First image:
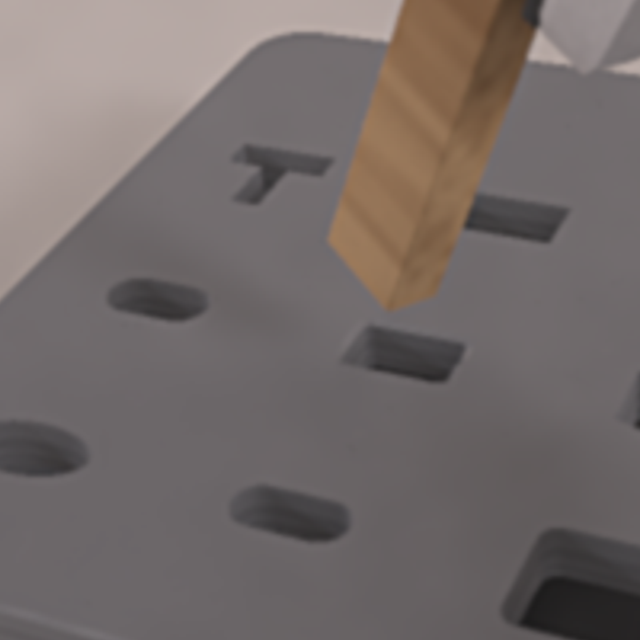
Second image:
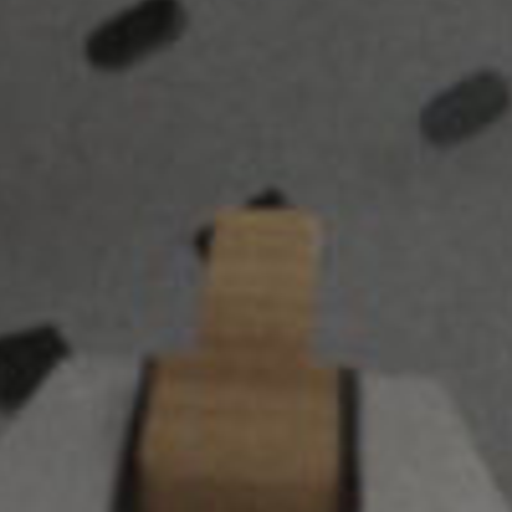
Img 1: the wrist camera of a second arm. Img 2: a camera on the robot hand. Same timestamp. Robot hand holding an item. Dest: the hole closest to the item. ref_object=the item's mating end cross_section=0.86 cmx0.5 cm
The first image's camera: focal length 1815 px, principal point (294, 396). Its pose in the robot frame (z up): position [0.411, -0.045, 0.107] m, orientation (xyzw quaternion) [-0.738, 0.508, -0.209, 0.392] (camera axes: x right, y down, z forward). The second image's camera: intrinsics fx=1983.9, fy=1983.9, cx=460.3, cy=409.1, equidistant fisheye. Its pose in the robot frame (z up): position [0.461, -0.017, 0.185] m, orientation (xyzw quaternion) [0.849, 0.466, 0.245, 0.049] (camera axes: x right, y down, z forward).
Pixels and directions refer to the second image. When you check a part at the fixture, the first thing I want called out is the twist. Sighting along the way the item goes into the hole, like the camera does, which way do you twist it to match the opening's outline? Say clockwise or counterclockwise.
counterclockwise

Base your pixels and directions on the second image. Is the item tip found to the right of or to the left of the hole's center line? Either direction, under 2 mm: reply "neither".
neither

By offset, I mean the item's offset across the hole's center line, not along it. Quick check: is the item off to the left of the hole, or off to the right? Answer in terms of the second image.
It's off to the left.

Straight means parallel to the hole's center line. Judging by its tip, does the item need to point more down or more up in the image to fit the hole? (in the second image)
down

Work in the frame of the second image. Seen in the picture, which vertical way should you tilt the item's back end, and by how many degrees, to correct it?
Up, 7.3°

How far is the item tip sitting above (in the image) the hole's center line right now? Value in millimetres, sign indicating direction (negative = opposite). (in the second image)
+2.7

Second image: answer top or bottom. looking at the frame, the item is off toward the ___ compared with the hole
top
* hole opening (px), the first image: (403, 349)
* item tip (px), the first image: (381, 266)
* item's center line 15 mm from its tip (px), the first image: (433, 118)
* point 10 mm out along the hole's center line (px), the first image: (396, 247)
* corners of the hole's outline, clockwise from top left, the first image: (365, 319), (470, 340), (444, 381), (336, 358)
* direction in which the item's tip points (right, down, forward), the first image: [-0.21, 0.66, 0.72]
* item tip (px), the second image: (266, 237)
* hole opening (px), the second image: (250, 239)
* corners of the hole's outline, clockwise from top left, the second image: (190, 239), (280, 184), (309, 238), (220, 293)
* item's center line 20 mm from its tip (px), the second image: (255, 336)
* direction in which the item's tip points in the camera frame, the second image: [-0.05, -0.45, 0.89]
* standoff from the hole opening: 10.1 mm
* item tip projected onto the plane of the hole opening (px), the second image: (234, 211)
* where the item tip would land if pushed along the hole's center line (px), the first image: (389, 370)
